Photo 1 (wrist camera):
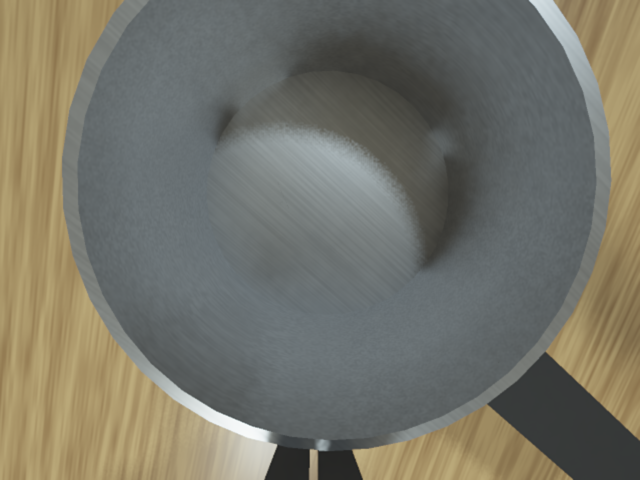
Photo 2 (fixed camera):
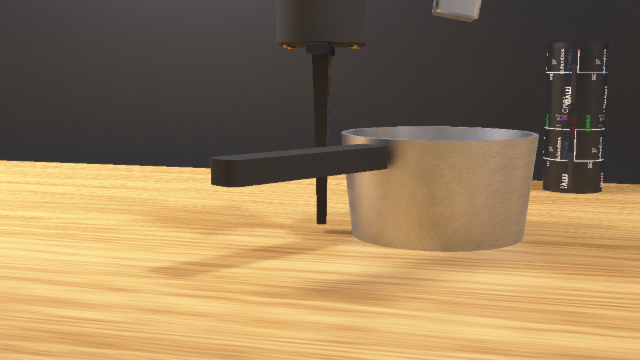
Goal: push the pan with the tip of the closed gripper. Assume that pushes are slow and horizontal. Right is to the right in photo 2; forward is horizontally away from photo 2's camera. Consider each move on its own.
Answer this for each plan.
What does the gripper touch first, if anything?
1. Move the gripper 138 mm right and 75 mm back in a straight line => The pan
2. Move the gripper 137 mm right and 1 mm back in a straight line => The pan
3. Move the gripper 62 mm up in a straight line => Nothing
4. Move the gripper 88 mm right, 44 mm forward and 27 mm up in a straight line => The pan
